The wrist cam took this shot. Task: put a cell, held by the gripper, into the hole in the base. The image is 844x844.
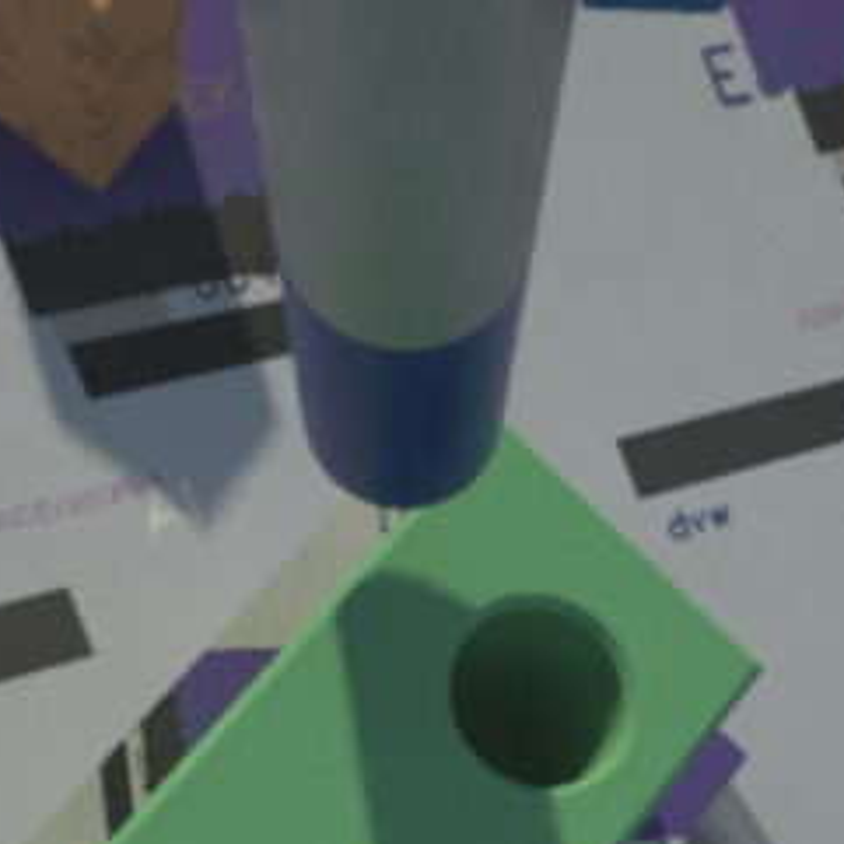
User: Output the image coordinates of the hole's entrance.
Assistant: (542, 693)
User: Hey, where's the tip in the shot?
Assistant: (402, 410)
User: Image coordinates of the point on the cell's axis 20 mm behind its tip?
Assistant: (403, 287)
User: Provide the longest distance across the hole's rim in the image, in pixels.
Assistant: 189
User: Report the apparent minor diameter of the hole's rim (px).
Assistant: 168
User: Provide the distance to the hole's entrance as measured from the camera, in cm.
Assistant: 13.7 cm
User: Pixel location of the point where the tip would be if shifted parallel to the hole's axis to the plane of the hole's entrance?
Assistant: (378, 467)
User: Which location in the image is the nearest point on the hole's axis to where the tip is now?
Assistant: (579, 655)
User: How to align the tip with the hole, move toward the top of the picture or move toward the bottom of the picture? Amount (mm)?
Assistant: 21.1 mm down
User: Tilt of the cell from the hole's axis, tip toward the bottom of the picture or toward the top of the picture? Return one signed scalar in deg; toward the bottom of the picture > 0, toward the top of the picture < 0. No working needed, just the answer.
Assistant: -6
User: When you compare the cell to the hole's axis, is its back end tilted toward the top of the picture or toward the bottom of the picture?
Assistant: Down
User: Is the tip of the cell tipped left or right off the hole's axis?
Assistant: Right
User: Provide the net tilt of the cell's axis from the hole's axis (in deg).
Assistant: 15
